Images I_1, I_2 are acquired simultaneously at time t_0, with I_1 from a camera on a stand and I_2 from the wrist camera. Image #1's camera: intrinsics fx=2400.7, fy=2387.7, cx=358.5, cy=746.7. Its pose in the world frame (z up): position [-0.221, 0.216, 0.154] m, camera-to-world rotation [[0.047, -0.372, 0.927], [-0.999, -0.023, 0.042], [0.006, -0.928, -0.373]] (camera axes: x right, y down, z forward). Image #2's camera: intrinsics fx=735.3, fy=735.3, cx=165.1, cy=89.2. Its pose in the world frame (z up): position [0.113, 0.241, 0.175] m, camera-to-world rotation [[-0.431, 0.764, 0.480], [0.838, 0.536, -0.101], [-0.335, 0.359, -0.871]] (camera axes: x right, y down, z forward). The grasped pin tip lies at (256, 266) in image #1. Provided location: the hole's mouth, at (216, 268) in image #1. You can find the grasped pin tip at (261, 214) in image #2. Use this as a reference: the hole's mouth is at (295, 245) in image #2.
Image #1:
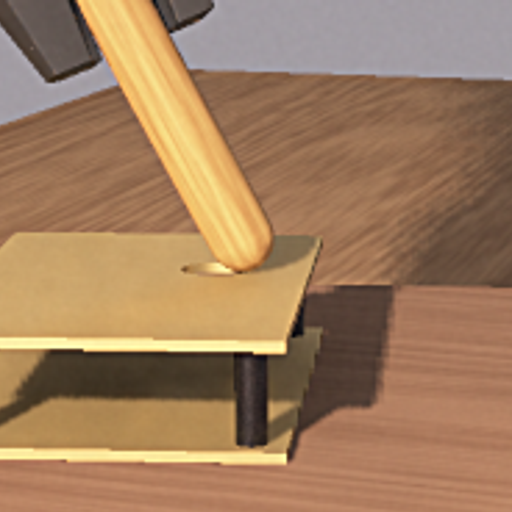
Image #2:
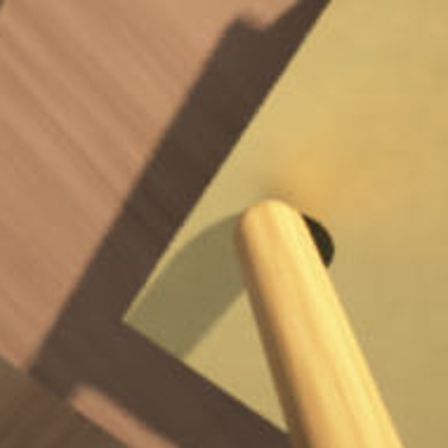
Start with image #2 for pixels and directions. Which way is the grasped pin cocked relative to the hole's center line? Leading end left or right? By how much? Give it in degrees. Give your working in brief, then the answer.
Leading end at (261, 214)
30 mm back along its center line: (322, 383)
If it were straight, that would be at (203, 347)
The difference has a component of 125.6 px right
At about 8.99 px/mm, that's 125.6 / 8.99 = 14.0 mm
Its rear end leans asin(14.0 / 30) = 28° that way, so its leading end points left
=> 28° left
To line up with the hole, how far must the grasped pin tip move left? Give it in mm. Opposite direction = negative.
-6.3
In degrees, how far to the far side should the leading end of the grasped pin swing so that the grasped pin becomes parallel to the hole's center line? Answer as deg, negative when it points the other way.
2
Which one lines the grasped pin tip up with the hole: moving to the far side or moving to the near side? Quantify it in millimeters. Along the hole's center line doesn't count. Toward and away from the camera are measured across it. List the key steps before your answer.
Image #2: leading end at (261, 214), hole at (295, 245)
Image #1: leading end at (256, 266), hole at (216, 268)
Let g be the gap along the axis, d the offset away from image #2's camera, and s the offset to the right in image #2
s ≈ -6.3 mm
In image #2 it looks -2.6 mm out along the axis: 0.57 g + 0.82 d + 0.04 s = -2.6
In image #1 it looks 0.3 mm out along the axis: 0.98 g + 0.18 d - 0.02 s = 0.3
Solving: g = 0.8 mm, d = -3.4 mm
=> 3.4 mm to the far side
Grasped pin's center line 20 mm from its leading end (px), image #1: (198, 158)
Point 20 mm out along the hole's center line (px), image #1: (214, 146)
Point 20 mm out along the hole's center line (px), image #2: (267, 331)
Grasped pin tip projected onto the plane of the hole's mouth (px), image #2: (262, 211)
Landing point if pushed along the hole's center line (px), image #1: (256, 271)
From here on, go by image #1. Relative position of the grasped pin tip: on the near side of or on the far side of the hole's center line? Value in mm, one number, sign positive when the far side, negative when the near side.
-2.6
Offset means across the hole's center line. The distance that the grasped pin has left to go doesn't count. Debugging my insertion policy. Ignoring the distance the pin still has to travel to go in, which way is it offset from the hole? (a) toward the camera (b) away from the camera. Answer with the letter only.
a
